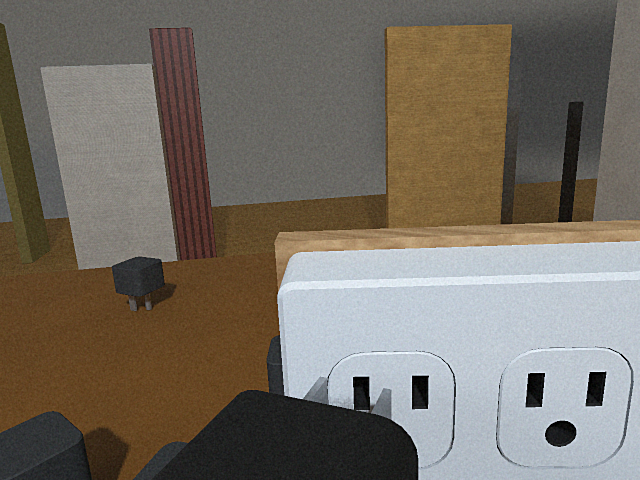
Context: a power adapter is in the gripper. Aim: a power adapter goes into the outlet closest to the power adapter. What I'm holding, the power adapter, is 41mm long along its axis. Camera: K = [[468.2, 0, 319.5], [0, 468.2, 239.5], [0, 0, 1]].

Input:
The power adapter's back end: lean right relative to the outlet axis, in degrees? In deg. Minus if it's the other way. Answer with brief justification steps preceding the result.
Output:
Tip at [356, 420]
10 mm back along its center line: [338, 453]
If it were straight, that would be at [358, 456]
The difference has a component of 19.7 px left
At about 5.74 px/mm, that's 19.7 / 5.74 = 3.4 mm
Its back end leans asin(3.4 / 10) = 20° that way, so its tip points right
So: -20
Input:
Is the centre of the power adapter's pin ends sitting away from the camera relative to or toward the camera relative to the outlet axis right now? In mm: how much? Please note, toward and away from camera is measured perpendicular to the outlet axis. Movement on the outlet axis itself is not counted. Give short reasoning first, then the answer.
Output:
Tip at [356, 420], outlet at [390, 413]
Gap along the axis ≈ 11.4 mm
Pushed straight in, it lands at [354, 386]
Its miss has a component of 30.1 px toward the camera
Scale that way ≈ 4.0 px/mm
Offset = 30.1 / 4.0 = 7.5 mm
So: Toward, 7.5 mm
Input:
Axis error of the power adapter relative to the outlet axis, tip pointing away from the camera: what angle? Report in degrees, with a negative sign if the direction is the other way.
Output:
3
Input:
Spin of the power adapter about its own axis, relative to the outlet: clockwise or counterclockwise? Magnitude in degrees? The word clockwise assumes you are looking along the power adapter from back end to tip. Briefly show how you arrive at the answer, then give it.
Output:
Across its tip, its midline runs from [322, 412] to [392, 427]
Matched to the outlet, that would run from [322, 412] to [392, 427]
So it's rolled about 0°
So: 0 degrees
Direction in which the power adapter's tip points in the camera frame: [0.38, -0.24, 0.89]
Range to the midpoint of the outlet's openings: 11.1 cm
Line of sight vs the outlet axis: 36 degrees
